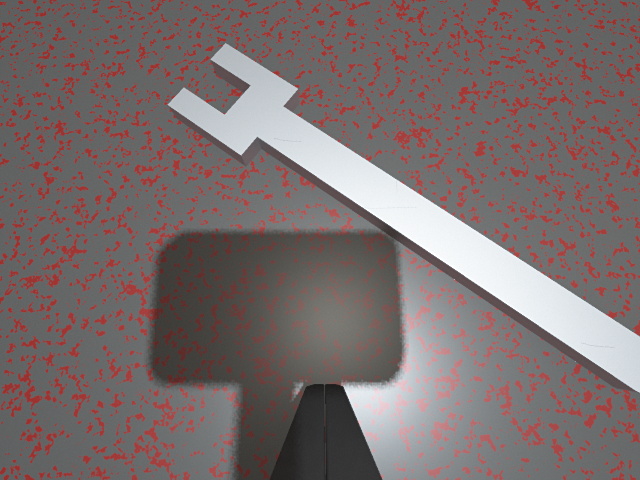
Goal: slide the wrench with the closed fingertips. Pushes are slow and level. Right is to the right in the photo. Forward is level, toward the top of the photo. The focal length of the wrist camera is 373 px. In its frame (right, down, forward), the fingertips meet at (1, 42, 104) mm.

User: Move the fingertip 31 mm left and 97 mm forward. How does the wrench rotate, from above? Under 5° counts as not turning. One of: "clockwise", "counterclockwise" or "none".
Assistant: clockwise
